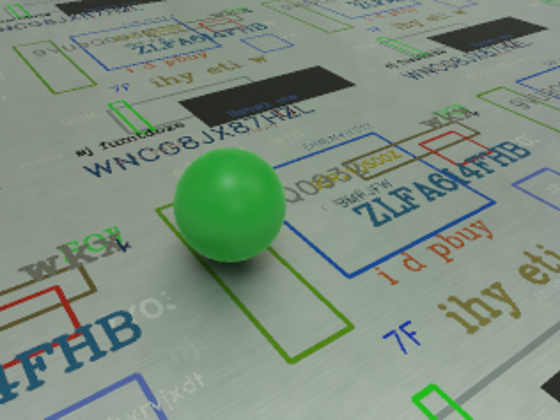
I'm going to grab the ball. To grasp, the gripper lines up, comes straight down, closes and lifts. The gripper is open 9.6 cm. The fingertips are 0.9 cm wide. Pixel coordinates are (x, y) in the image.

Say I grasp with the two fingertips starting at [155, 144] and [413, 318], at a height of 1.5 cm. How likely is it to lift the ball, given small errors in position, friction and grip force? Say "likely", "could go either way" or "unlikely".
likely
